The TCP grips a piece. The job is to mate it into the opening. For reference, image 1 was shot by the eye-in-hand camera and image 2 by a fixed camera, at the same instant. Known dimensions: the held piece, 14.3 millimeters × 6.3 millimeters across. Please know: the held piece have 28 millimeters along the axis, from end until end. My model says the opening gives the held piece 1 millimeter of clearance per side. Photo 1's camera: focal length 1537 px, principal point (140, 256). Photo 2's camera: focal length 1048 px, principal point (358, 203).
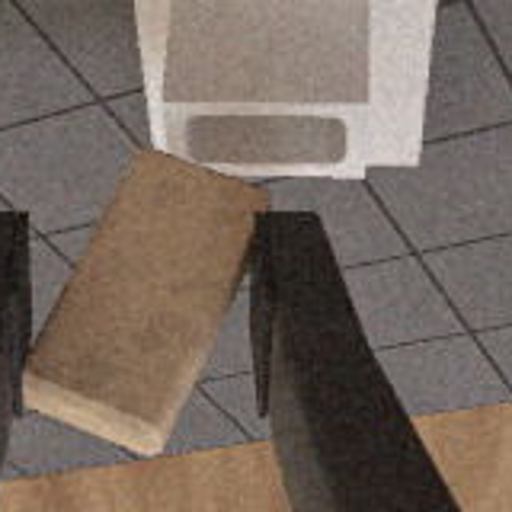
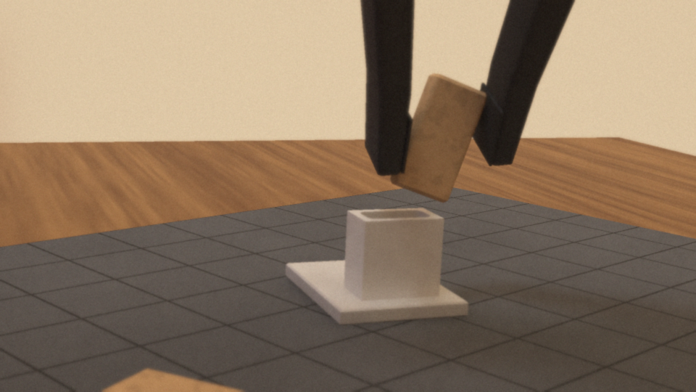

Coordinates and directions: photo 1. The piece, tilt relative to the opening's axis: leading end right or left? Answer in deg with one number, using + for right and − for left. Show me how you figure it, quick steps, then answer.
Leading end at (207, 180)
20 mm back along its center line: (123, 346)
If it were straight, that would be at (194, 358)
The difference has a component of 72.8 px left
At about 10.82 px/mm, that's 72.8 / 10.82 = 6.7 mm
Its tail end leans asin(6.7 / 20) = 20° that way, so its leading end points right
=> 20
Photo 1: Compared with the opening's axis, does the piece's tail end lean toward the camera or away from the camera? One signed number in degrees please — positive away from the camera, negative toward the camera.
3
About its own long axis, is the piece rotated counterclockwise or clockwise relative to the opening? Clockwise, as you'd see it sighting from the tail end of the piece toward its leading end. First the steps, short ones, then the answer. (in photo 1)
Across its leading end, its midline runs from (150, 158) to (266, 202)
Matched to the opening, that would run from (150, 161) to (266, 199)
So it's rolled about 5° clockwise
=> clockwise
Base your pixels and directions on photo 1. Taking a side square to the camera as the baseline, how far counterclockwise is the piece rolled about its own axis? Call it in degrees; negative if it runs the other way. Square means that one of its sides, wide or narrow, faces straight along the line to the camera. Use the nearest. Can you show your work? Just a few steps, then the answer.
Across its leading end, its midline runs from (150, 158) to (266, 202)
Square to the camera, that would run from (151, 151) to (264, 209)
So it's rolled about 13° counterclockwise
=> 13
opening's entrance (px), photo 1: (265, 140)
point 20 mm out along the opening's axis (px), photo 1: (256, 312)
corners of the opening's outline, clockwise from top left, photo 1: (182, 114), (348, 116), (346, 165), (187, 163)
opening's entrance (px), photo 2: (395, 214)
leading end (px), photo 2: (417, 193)
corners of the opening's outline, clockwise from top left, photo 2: (357, 211), (419, 209), (433, 217), (370, 219)
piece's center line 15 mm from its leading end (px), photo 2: (439, 134)
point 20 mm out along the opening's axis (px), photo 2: (399, 131)
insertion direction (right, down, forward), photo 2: [-0.05, 0.98, 0.20]
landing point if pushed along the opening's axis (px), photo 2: (416, 213)
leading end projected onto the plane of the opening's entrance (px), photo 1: (210, 139)
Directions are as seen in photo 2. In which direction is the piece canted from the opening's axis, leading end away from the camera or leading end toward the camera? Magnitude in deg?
9 deg toward
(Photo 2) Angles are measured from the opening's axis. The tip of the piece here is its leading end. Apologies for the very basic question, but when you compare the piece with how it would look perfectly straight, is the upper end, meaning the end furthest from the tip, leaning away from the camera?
Yes
